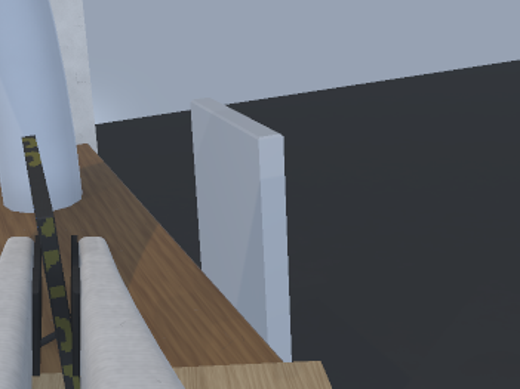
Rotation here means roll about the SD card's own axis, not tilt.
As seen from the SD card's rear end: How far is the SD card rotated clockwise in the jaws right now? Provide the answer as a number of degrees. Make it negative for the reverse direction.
-8
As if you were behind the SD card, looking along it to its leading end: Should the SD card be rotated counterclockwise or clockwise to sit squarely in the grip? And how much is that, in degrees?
clockwise, 8 deg
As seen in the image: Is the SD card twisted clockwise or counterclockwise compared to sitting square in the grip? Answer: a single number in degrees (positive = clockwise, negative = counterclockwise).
-8
